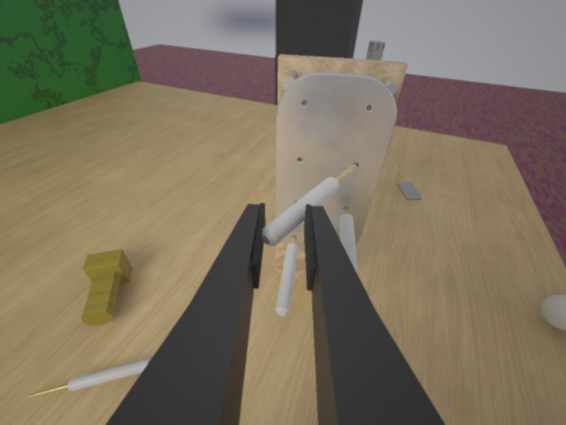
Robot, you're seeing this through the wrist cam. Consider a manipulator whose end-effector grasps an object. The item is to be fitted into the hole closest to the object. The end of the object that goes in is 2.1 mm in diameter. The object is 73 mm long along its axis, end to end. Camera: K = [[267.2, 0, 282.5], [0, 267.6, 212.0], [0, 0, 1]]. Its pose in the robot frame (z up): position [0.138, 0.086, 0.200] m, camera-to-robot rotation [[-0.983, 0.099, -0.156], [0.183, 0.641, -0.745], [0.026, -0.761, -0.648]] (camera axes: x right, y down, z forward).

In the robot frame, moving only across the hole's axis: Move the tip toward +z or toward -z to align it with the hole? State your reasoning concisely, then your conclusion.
Move to the right ≈ -0.3 mm, along [-0.90, 0.31, 0.30]
Move further from the camera ≈ 1.2 mm, along [-0.28, 0.10, -0.95]
z: -0.3 × 0.3 + 1.2 × -0.95 = -1.2 mm
Answer: -z
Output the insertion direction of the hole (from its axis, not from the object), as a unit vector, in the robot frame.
[-0.32, -0.95, 0.00]
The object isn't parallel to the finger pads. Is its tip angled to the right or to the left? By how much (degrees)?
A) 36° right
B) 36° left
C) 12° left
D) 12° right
A
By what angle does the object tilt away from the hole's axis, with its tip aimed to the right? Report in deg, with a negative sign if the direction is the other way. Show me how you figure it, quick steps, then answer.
Tip at [356, 164]
50 mm back along its center line: [302, 209]
If it were straight, that would be at [364, 231]
The difference has a component of 58.6 px to the left
At about 2.61 px/mm, that's 58.6 / 2.61 = 22.5 mm
Its rear end leans asin(22.5 / 50) = 27° that way, so its tip points to the right
Answer: 27
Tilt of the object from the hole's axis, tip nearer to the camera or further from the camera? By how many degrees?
12° further
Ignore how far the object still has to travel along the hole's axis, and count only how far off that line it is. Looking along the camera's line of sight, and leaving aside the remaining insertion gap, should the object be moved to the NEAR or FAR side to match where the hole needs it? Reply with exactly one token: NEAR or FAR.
FAR
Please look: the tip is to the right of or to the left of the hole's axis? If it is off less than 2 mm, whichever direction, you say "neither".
neither
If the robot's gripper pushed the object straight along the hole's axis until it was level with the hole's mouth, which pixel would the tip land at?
[356, 163]
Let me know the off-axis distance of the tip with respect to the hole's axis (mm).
1.2
